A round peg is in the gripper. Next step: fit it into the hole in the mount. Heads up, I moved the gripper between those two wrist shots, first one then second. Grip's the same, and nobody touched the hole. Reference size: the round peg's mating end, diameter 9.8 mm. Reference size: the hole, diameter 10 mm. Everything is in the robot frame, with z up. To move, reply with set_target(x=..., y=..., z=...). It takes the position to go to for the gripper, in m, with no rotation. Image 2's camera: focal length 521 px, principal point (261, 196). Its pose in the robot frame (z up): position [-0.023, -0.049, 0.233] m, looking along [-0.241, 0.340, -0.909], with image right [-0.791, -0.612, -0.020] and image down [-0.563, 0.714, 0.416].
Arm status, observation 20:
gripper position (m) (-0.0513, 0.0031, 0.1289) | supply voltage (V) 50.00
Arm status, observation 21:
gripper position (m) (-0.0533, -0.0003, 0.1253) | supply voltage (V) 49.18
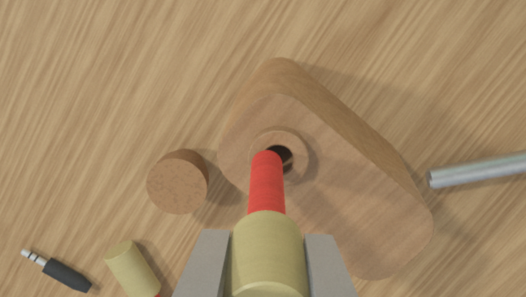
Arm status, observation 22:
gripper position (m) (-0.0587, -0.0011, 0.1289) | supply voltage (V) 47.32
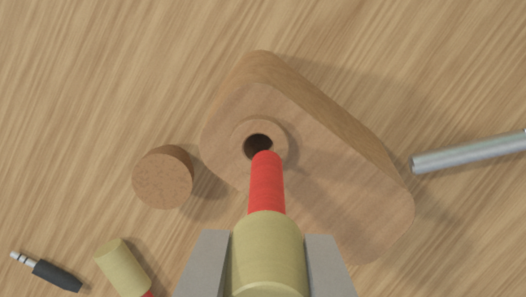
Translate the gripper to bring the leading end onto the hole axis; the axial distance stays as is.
set_target(x=-0.0548, y=-0.0018, z=0.1289)
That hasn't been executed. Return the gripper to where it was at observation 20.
set_target(x=-0.0513, y=0.0031, z=0.1289)
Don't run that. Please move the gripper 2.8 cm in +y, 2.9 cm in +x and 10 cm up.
set_target(x=-0.0297, y=0.0269, z=0.2289)
